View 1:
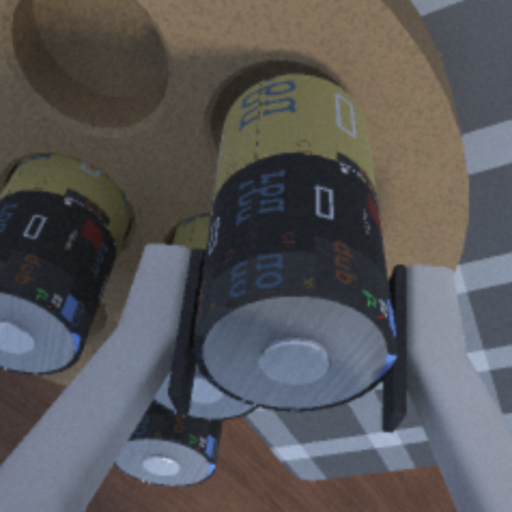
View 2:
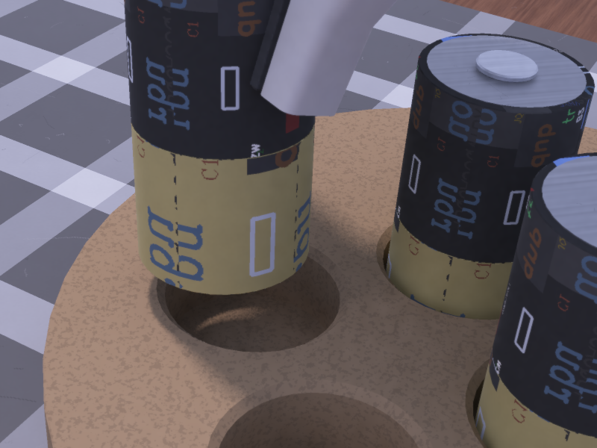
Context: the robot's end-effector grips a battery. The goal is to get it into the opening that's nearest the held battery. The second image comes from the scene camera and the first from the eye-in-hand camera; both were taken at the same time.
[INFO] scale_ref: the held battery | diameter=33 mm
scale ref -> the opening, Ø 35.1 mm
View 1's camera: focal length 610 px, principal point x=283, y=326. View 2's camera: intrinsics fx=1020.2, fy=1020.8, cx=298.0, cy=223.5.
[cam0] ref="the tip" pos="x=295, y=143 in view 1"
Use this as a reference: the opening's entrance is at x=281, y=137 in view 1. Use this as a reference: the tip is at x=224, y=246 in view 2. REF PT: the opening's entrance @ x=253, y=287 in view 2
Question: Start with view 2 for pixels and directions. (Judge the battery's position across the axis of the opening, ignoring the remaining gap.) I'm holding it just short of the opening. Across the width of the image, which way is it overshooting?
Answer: To the left.

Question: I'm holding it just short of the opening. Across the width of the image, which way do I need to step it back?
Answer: To the right.

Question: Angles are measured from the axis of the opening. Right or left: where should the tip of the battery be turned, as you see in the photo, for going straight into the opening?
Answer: left

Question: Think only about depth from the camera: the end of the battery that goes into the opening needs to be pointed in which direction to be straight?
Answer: Away from the camera

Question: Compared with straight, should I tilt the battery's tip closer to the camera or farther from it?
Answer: Farther from the camera.
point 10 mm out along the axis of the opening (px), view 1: x=278, y=161
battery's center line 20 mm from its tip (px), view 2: x=223, y=155
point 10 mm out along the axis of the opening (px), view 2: x=255, y=246
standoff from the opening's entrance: 9.7 mm
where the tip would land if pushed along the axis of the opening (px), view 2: x=222, y=285
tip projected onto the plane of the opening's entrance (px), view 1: x=297, y=119

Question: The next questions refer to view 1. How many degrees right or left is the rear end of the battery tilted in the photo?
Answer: 3° right.

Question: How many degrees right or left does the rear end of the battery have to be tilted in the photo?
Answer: 3° left.
